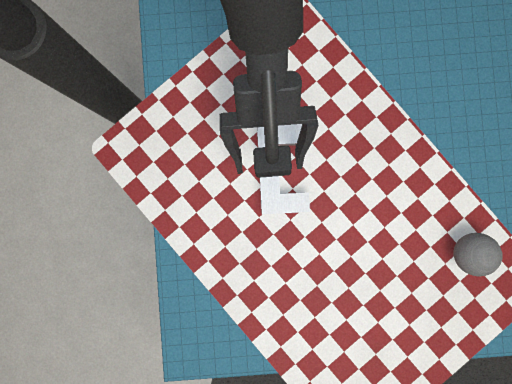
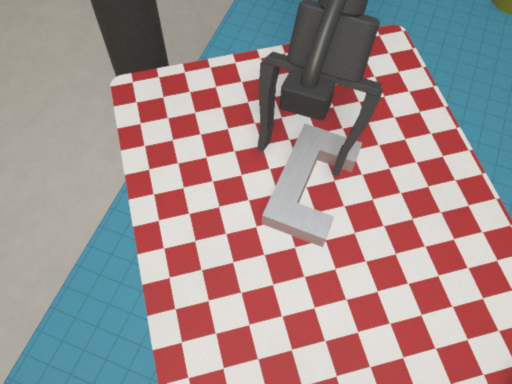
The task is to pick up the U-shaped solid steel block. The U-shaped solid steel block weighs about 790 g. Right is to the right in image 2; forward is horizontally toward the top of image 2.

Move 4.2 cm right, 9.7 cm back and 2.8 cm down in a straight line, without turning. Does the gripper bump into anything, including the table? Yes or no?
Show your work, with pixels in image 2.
Path of the gripper's tip: (299, 158) to (345, 260)
Height above the table: 3.5 cm to 0.7 cm
After 3.6 cm, a finger hits the U-shaped solid steel block at (281, 173).
Answer: Yes
